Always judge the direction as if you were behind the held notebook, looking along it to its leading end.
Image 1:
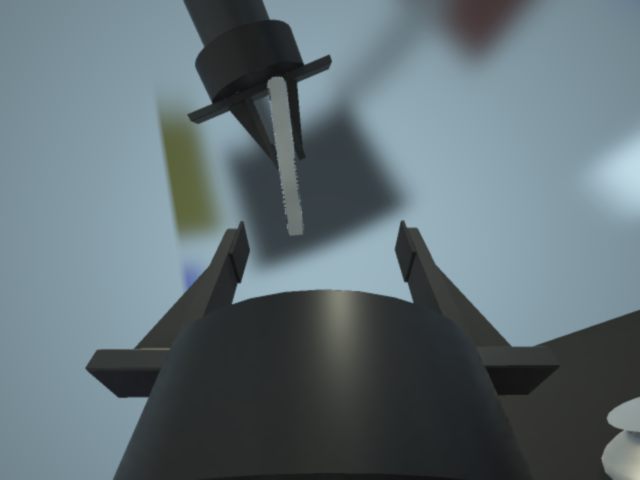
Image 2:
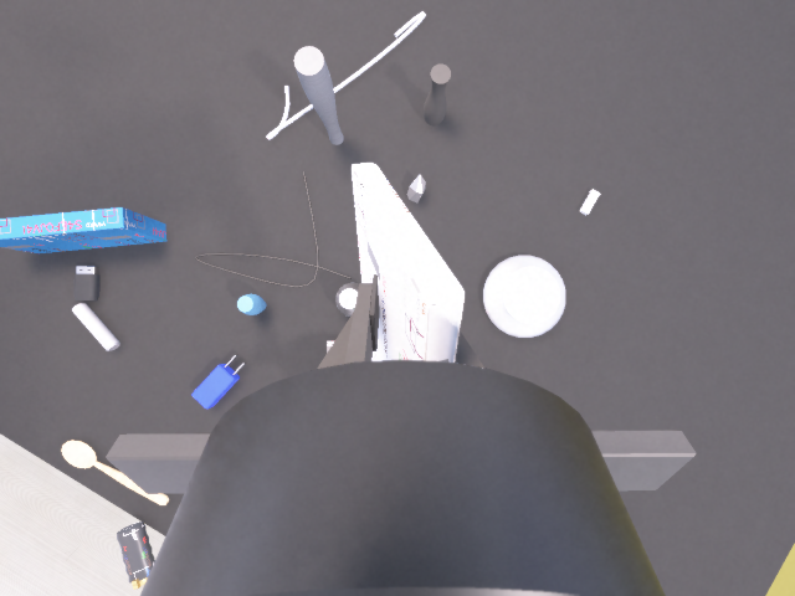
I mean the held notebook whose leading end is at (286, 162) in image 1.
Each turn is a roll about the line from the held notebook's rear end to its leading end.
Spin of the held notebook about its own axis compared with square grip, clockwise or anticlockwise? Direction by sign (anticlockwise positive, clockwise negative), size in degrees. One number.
16
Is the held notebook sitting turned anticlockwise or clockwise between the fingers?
anticlockwise
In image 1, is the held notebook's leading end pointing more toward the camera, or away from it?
toward
